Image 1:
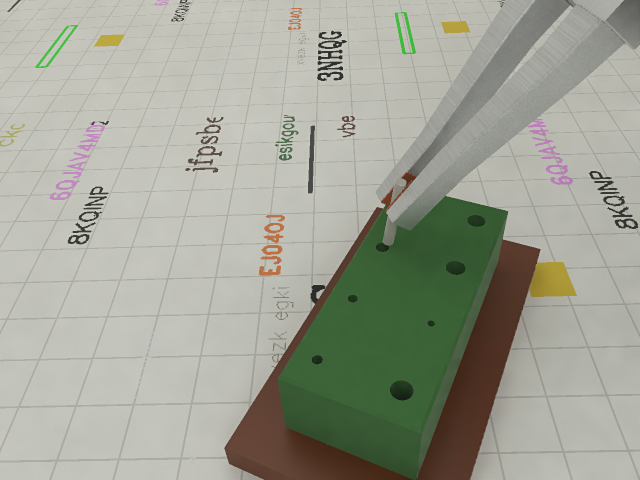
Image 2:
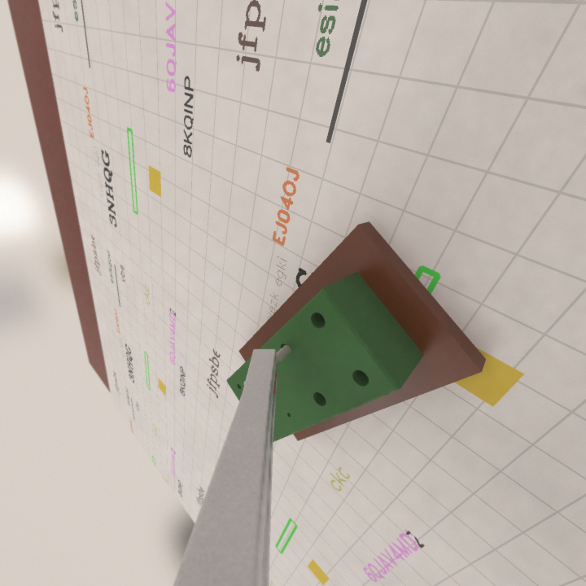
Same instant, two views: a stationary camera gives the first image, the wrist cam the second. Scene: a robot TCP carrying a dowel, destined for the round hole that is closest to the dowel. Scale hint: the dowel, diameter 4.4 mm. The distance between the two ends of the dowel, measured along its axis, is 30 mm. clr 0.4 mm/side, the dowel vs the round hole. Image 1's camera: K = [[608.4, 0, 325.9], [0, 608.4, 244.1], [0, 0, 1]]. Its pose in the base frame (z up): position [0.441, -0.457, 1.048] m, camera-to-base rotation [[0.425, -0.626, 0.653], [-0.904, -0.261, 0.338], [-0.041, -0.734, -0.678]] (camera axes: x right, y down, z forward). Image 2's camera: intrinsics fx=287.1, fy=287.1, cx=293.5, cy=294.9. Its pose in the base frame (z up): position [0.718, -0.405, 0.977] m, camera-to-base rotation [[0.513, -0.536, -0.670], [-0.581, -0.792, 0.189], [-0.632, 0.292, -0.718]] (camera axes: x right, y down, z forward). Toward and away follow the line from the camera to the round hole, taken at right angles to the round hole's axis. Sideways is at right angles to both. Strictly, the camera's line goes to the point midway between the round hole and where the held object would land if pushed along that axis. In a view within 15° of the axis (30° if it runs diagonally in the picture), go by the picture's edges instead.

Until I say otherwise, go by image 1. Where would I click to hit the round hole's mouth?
[382, 247]

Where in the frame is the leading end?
[388, 242]

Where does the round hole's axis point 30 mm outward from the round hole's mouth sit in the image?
[384, 186]

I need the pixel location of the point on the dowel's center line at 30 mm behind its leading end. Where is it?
[401, 181]

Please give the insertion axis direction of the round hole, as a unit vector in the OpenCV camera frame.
[0.04, 0.73, 0.68]

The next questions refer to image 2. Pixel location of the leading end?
[287, 348]

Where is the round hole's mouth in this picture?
[284, 348]

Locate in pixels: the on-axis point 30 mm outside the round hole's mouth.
[238, 378]

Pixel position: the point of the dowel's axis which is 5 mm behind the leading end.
[281, 354]

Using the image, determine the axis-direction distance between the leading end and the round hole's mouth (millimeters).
0.7 mm

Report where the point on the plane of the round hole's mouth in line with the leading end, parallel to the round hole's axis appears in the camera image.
[288, 348]

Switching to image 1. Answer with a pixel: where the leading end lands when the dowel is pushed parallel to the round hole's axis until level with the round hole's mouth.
[387, 243]

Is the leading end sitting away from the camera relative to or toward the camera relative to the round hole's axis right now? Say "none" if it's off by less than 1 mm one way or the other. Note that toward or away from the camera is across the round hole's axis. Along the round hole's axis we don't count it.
away

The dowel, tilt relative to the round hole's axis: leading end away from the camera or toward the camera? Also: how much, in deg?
0 degrees

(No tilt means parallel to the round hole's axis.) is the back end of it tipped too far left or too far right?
right
